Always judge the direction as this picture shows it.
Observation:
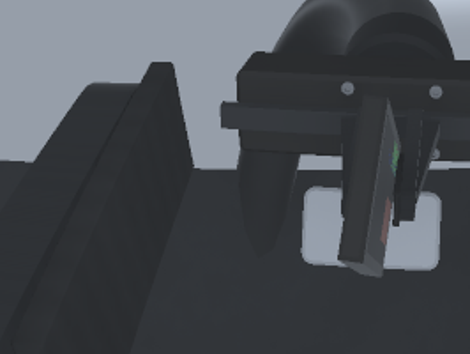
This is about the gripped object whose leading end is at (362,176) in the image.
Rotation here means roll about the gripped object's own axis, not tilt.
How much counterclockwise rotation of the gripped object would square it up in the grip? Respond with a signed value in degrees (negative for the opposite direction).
5

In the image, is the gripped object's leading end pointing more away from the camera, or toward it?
Toward
